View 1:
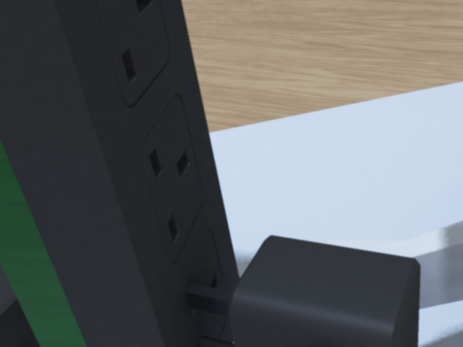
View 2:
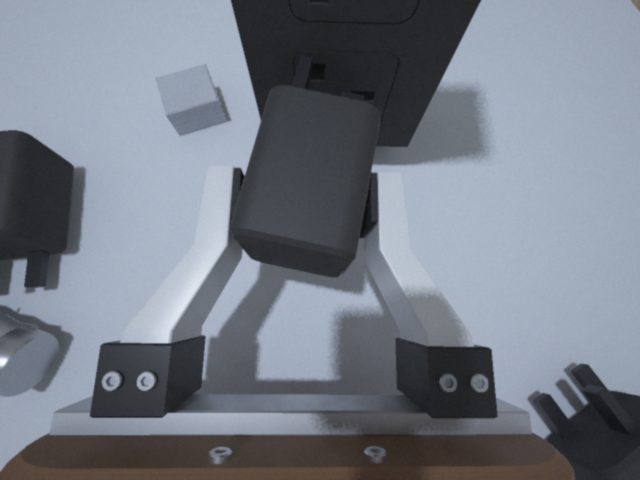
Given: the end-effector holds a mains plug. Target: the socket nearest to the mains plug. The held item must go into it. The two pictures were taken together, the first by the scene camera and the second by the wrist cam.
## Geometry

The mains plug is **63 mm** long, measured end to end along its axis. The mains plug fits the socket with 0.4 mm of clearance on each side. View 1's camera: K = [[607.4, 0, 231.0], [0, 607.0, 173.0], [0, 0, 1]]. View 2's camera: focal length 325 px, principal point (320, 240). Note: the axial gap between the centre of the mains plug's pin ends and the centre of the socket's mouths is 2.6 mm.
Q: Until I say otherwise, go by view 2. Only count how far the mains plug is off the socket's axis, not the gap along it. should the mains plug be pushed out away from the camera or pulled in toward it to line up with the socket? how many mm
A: pushed out away from the camera, 5 mm
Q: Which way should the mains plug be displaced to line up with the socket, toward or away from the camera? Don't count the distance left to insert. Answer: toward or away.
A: away
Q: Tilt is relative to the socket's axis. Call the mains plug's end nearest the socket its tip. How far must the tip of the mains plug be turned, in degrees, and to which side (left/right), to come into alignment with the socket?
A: 11 degrees, left
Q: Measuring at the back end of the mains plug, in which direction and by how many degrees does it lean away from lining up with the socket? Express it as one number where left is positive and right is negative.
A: +11°
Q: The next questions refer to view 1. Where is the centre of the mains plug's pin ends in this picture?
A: (208, 301)
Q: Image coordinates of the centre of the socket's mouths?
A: (207, 303)
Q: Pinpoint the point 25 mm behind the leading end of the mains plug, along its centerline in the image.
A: (281, 317)
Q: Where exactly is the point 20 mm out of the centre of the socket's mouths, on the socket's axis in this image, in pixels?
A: (266, 306)
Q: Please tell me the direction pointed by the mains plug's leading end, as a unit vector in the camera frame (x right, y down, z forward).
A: [-0.90, -0.11, 0.42]
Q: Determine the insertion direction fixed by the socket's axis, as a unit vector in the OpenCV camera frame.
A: [-0.96, 0.01, 0.28]
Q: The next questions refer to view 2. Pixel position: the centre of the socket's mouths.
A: (342, 95)
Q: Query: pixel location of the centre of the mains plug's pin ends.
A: (332, 91)
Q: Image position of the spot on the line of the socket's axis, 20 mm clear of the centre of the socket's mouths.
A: (342, 142)
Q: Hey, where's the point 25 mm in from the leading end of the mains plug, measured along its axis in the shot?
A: (318, 152)
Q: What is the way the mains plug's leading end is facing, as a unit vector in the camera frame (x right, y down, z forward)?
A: [0.20, -0.94, 0.26]
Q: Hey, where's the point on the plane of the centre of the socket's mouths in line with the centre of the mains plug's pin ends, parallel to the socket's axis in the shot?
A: (332, 86)
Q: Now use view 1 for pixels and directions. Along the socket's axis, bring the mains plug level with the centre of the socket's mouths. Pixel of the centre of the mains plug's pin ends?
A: (201, 301)
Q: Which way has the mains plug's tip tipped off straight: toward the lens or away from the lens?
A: Away from the lens, by 7°.
